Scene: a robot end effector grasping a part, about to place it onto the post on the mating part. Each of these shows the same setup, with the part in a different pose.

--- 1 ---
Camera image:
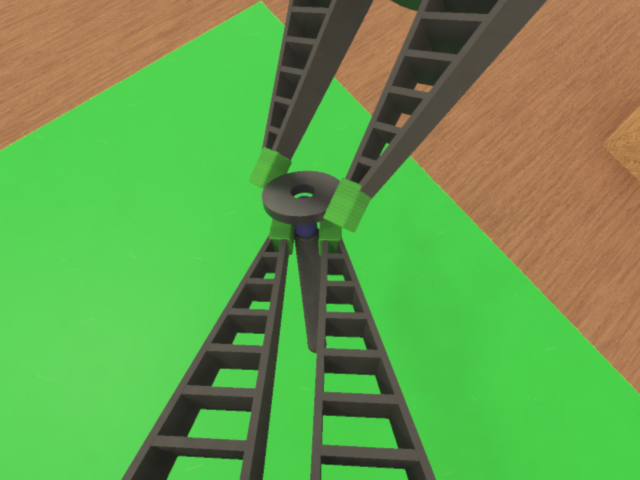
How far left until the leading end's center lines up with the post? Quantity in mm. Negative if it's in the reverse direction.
0

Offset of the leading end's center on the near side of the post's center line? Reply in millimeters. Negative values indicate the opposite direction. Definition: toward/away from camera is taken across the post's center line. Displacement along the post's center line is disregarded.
0
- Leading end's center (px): x=303, y=200
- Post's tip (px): x=303, y=200
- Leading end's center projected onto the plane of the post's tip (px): x=303, y=200
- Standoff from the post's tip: 0 mm

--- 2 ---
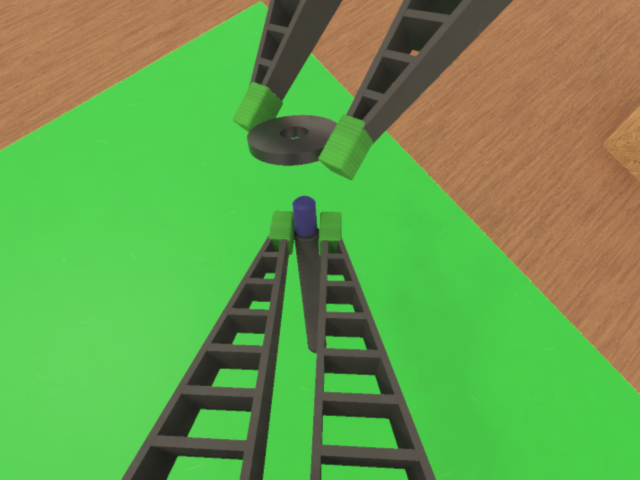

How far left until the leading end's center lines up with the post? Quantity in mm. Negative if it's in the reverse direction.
-1

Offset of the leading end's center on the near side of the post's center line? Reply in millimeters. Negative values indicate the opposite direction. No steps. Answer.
+1
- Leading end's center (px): x=295, y=143
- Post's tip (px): x=303, y=200
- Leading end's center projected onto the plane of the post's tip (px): x=301, y=201
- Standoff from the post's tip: 28 mm

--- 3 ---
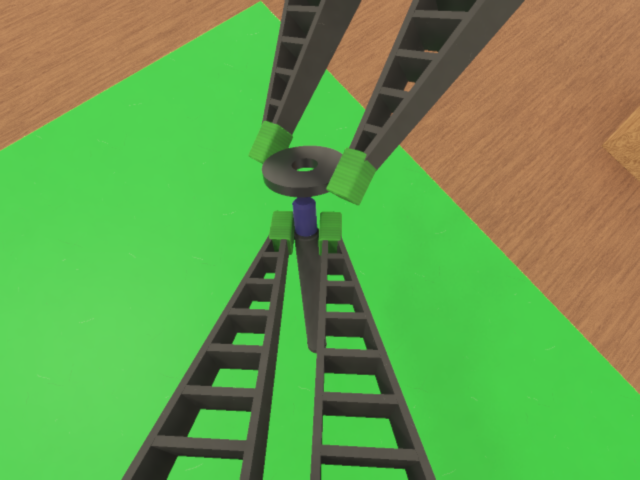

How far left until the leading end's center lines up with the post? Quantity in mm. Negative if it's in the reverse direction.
+2

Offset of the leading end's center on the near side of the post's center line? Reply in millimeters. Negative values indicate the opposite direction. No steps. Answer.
-2
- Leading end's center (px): x=305, y=174
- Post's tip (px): x=303, y=200
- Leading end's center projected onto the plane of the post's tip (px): x=307, y=197
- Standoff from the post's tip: 12 mm

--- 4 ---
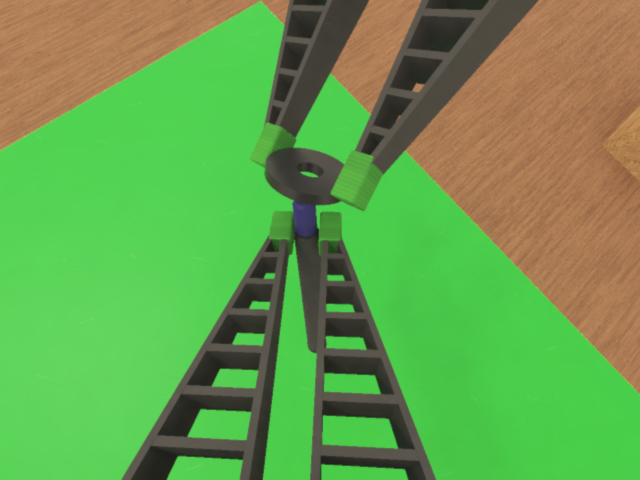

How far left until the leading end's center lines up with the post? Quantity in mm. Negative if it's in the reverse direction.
+3

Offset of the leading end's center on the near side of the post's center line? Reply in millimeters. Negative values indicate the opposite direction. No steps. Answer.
+4
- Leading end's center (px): x=308, y=179
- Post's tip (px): x=303, y=200
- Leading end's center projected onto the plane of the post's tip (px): x=310, y=204
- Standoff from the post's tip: 13 mm

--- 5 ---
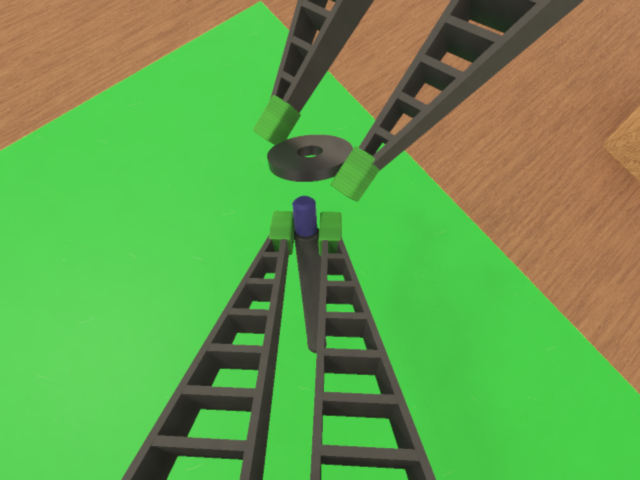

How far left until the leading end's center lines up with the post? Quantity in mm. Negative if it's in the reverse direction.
+5

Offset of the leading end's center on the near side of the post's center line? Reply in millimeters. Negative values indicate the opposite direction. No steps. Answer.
-6
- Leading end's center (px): x=310, y=161
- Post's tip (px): x=303, y=200
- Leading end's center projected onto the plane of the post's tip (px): x=313, y=192
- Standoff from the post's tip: 16 mm

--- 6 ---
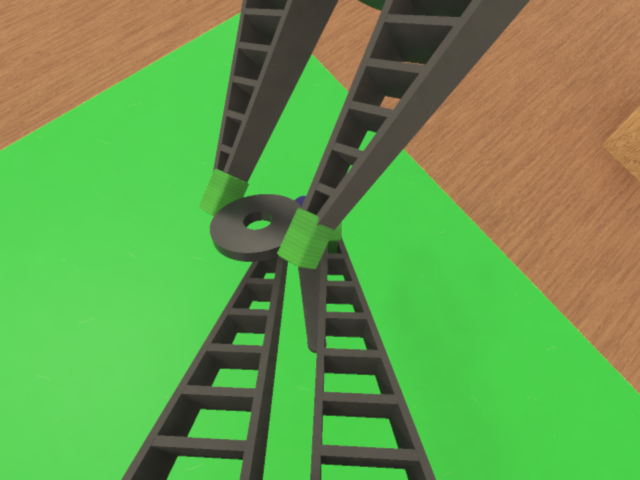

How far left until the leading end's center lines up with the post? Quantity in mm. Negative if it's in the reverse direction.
-20

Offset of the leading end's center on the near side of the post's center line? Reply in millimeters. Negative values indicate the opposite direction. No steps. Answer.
+20
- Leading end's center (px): x=259, y=229
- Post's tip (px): x=303, y=200
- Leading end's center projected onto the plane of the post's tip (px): x=260, y=234
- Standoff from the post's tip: 3 mm

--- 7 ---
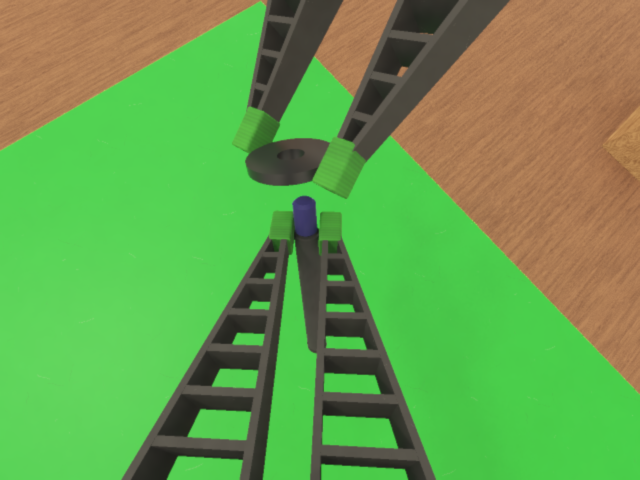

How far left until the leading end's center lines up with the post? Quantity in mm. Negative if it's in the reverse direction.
-3

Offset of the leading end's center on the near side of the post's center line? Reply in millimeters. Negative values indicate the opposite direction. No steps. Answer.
+2
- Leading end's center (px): x=292, y=165
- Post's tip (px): x=303, y=200
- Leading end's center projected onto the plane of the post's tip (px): x=296, y=204
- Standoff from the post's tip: 19 mm

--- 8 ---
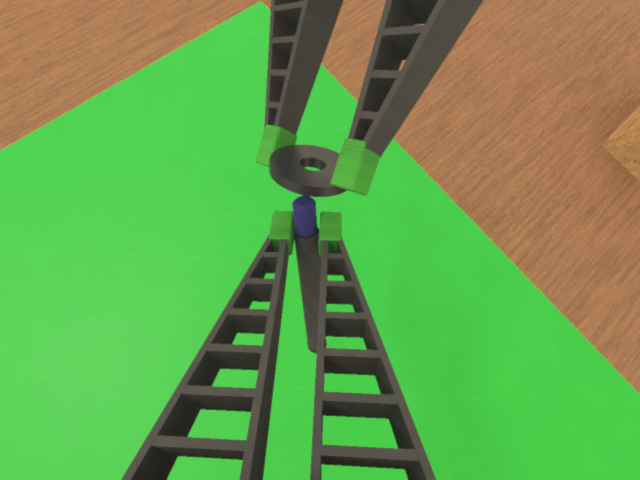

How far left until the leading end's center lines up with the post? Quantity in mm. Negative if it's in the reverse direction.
+4

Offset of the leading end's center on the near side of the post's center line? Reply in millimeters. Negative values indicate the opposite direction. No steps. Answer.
-2
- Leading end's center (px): x=311, y=173
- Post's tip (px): x=303, y=200
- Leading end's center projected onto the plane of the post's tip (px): x=313, y=197
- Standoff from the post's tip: 12 mm
